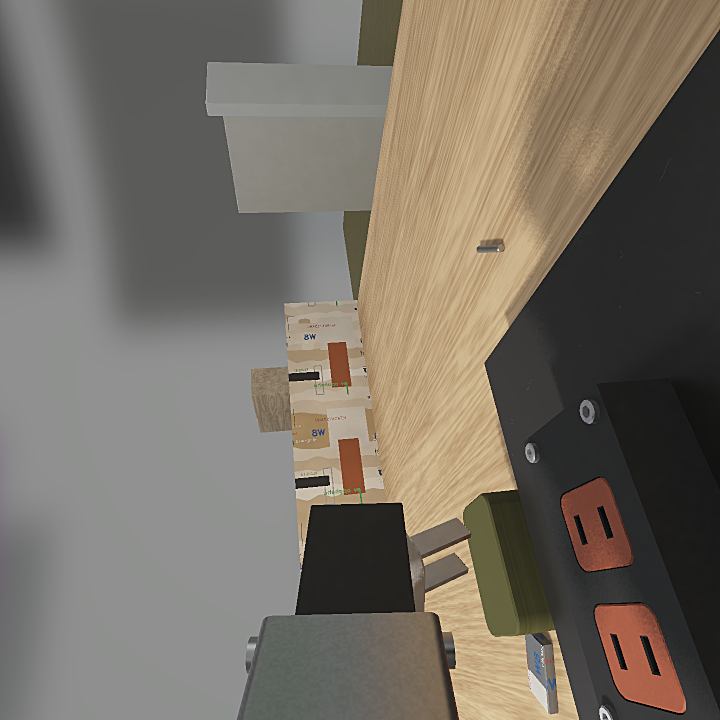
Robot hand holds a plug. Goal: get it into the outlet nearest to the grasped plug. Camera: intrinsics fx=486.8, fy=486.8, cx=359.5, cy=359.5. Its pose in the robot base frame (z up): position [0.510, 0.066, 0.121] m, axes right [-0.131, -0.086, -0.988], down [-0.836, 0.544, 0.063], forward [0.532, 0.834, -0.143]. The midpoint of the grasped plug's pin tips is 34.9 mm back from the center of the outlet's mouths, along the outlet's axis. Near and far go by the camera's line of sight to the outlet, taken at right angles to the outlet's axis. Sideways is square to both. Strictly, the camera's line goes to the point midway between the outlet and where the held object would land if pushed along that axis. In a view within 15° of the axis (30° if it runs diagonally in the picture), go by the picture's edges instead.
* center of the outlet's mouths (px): (592, 526)
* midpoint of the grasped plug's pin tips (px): (463, 544)
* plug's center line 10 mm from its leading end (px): (431, 558)
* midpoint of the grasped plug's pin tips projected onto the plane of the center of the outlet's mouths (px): (584, 529)
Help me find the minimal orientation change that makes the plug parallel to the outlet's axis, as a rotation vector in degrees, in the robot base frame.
[-7, 16, 0]
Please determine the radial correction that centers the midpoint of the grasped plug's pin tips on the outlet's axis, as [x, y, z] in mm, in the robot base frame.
[-0.1, -4.6, 0.0]
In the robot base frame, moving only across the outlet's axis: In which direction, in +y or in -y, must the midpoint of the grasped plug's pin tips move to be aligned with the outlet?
-y
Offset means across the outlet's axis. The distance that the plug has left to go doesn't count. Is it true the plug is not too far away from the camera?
No
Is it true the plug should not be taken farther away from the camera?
Yes
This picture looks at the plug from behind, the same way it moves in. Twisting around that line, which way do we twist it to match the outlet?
Clockwise.
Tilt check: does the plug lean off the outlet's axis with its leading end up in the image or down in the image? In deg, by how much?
14° up
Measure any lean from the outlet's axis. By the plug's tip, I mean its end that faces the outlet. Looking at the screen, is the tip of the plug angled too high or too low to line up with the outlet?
Too high
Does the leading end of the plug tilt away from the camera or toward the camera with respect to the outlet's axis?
away
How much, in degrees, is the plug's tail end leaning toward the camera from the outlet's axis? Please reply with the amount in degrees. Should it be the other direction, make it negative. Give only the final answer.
+10
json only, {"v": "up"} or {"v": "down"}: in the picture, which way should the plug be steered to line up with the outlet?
{"v": "up"}
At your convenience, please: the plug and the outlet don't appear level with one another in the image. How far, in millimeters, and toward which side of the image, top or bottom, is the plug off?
Toward the bottom, 0.7 mm
